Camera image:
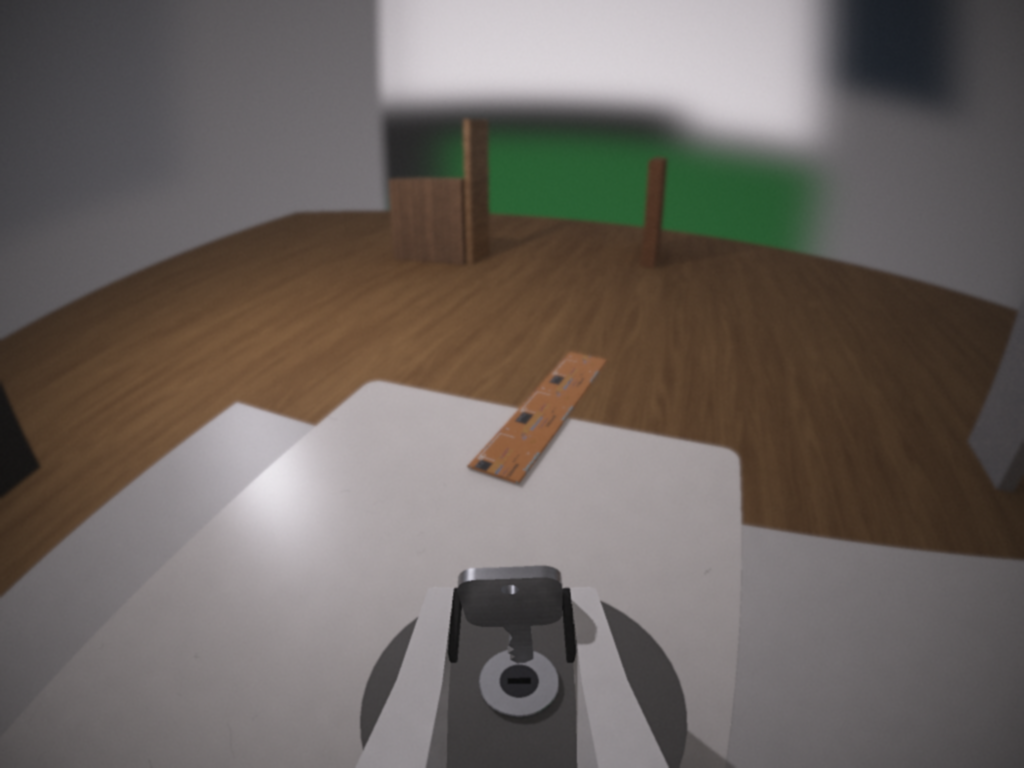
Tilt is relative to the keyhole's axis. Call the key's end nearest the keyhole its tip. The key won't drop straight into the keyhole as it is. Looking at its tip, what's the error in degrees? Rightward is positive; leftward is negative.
+3.8°
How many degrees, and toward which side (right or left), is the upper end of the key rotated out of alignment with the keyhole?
3.8° to the left
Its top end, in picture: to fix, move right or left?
right
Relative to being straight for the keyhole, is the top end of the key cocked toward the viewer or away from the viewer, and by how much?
Toward the viewer, 5.7°
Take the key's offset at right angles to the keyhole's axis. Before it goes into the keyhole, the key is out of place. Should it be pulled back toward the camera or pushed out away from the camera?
Pushed out
